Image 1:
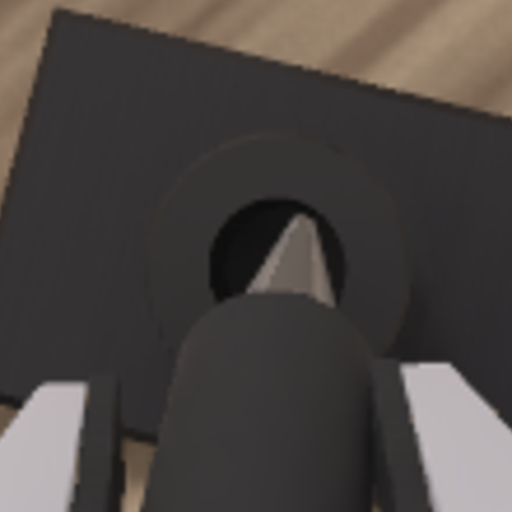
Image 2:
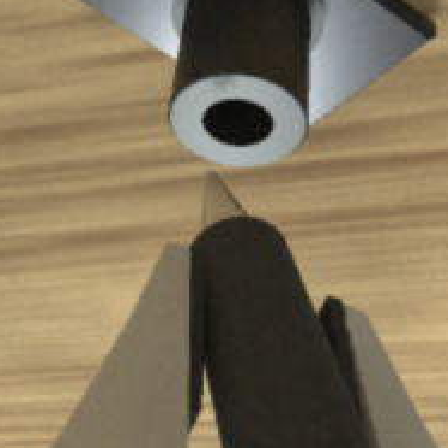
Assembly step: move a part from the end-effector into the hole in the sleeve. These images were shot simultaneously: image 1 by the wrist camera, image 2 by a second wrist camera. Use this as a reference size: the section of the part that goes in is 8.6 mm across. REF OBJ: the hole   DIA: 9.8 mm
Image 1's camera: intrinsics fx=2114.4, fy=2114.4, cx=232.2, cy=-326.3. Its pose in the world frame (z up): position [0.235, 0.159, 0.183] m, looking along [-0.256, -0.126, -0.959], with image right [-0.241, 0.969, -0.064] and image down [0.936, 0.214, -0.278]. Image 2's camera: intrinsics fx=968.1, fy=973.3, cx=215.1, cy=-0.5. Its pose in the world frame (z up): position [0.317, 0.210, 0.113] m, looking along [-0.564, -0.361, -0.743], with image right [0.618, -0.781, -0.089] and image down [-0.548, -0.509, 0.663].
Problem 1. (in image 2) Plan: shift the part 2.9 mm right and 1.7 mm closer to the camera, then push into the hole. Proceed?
Not yet. Tilt the part's back end 12° left and 25° farther from the camera, pivoting on its tip. Then make that move, and guide it straight in.
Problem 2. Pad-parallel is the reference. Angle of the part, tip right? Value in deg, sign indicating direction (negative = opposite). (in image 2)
-7
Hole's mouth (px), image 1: [277, 268]
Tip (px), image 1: [302, 227]
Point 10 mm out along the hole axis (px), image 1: [270, 267]
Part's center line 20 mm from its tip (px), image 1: [278, 380]
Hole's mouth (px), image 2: [237, 123]
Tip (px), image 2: [210, 176]
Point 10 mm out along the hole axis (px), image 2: [232, 182]
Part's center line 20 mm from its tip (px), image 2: [236, 262]
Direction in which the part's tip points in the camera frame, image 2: [-0.15, -0.30, 0.94]
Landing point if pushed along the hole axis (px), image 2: [215, 128]
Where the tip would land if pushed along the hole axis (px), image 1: [306, 230]
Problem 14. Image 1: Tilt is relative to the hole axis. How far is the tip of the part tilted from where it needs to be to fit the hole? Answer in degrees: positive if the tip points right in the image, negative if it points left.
+3°
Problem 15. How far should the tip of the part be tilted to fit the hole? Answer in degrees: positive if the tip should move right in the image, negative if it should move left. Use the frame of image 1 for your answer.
-3°
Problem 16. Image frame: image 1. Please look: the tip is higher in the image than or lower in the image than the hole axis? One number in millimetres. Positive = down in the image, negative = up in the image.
-2.6
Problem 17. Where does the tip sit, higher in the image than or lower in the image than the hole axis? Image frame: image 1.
Higher
